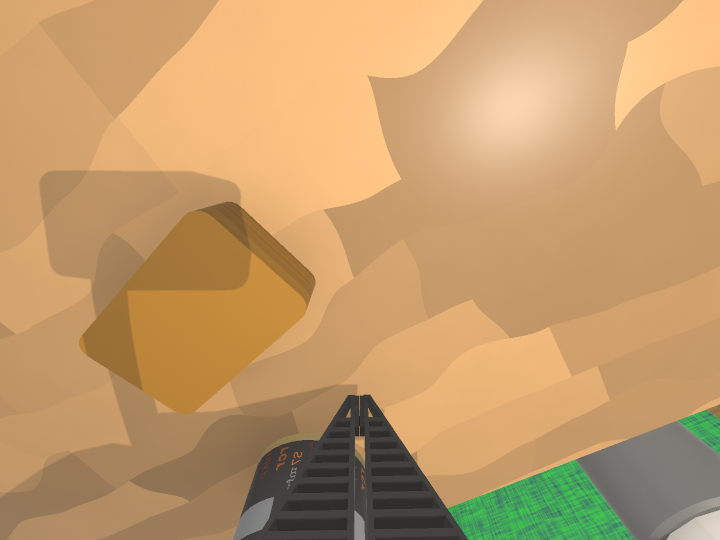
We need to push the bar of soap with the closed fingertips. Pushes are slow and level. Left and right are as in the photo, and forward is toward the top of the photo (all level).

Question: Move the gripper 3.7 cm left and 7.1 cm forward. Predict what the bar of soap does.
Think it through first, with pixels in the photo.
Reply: The push goes from (359, 399) to (278, 281).
In the photo, it goes mostly up.
The center of mass is at (206, 311).
The push's line passes right of the center of mass.
Pushing up, right of the center of mass, turns it counterclockwise.
Answer: It slides, and turns counterclockwise by about 25° (seen from above).
